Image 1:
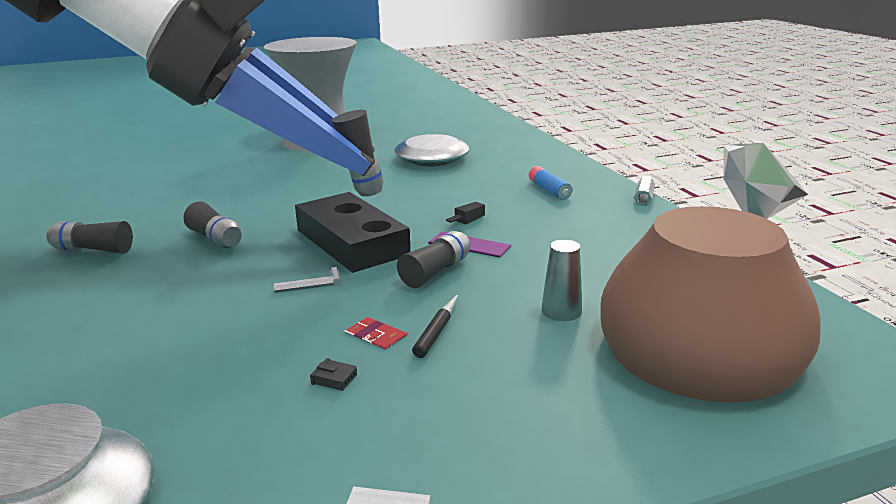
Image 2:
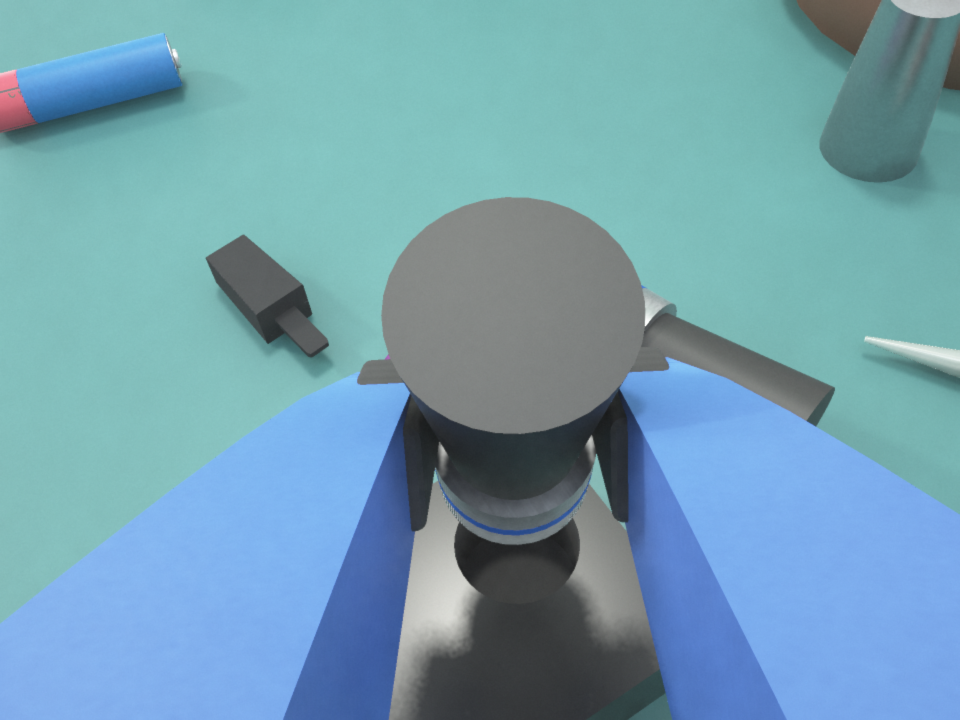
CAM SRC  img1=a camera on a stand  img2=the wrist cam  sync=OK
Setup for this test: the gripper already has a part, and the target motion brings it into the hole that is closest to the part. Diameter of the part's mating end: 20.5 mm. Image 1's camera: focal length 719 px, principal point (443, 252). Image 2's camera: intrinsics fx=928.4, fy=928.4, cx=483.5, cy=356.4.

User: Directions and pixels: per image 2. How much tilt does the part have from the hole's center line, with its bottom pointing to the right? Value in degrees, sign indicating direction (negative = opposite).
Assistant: -1

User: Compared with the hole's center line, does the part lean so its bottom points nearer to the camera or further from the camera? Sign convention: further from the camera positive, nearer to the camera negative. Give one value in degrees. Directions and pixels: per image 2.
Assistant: +12

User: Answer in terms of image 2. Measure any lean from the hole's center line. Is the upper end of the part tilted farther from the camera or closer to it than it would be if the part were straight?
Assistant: closer

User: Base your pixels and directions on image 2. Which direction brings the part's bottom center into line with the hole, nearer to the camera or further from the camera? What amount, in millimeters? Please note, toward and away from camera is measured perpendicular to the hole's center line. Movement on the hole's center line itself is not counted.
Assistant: Further, 1.9 mm

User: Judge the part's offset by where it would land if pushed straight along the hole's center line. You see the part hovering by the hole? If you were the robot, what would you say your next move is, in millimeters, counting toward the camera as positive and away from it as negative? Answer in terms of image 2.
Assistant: -1.9 mm

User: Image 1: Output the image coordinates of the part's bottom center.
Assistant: (371, 191)

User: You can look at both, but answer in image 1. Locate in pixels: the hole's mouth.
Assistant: (376, 226)

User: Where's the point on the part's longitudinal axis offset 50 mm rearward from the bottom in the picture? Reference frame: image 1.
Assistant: (350, 121)

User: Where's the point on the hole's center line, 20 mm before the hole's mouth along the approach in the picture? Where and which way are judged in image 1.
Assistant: (374, 199)

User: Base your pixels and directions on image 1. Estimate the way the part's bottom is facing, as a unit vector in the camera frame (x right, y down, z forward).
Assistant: [0.22, 0.87, 0.44]

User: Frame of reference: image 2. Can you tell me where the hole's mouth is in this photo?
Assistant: (516, 542)

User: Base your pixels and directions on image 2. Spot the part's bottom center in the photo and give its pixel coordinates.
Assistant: (513, 480)

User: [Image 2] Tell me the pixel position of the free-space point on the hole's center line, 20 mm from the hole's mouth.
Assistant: (514, 486)

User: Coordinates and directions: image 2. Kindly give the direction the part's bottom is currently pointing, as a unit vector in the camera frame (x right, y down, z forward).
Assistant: [0.03, 0.40, 0.91]

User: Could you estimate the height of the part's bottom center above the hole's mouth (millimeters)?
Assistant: 25.4 mm

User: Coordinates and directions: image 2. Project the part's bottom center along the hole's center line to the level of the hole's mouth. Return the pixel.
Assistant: (516, 553)

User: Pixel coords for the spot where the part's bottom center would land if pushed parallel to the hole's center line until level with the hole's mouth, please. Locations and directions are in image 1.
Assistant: (373, 226)

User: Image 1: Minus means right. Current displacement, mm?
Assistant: 1.9 mm

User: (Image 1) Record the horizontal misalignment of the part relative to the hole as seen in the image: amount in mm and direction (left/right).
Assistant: 1.9 mm left
